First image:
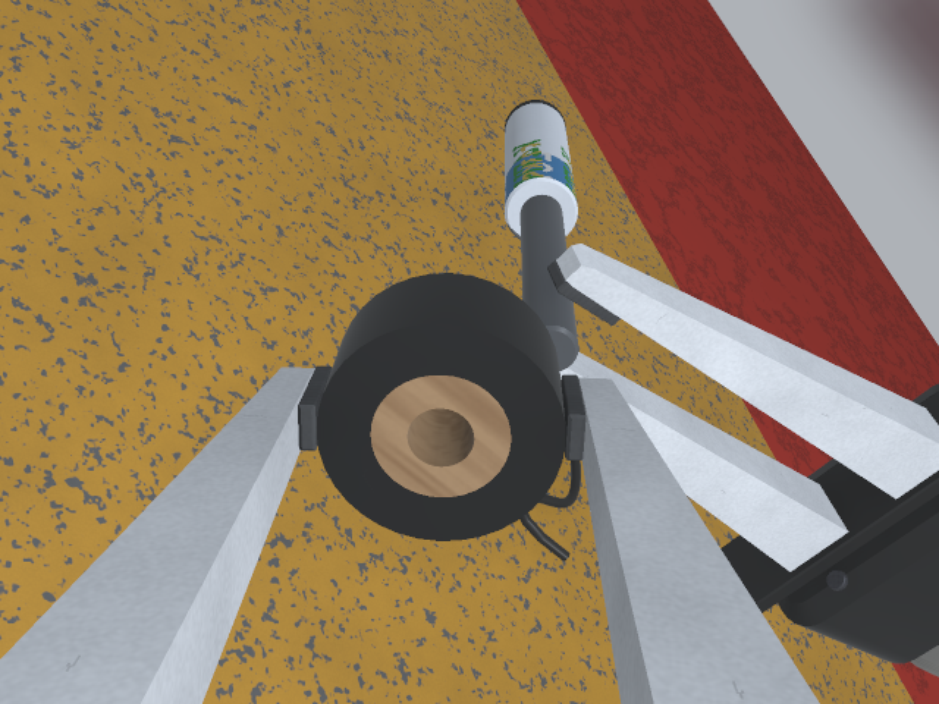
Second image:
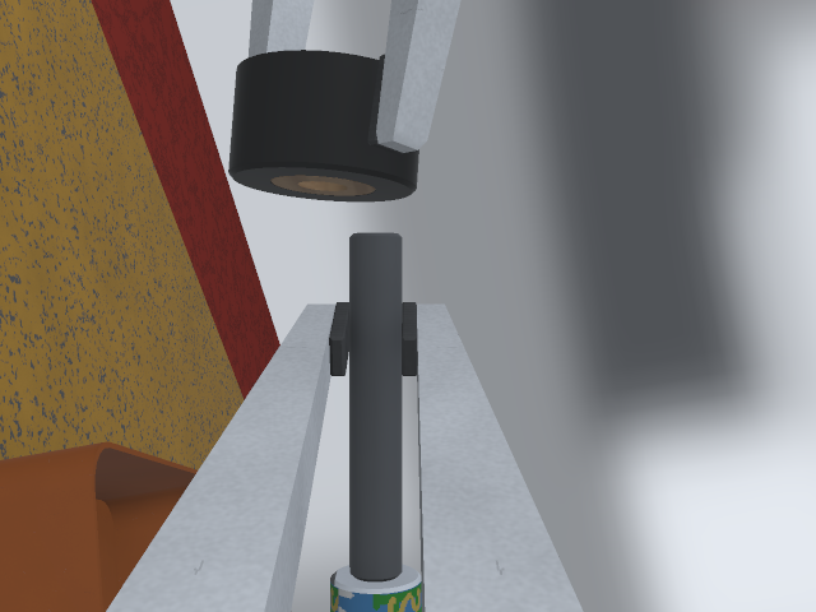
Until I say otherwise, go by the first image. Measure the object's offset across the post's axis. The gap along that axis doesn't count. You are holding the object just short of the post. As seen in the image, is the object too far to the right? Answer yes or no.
No
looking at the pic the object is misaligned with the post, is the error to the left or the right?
to the left
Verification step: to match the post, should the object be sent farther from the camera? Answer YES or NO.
YES
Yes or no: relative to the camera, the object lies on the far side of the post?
No
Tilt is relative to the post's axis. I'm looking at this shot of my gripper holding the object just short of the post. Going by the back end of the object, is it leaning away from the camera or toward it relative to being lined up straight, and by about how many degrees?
Toward the camera, 5.3°
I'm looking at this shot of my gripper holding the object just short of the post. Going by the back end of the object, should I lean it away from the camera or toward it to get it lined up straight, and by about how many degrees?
Away from the camera, 5.3°
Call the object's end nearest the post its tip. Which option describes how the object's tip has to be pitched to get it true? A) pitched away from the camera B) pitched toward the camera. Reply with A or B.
B
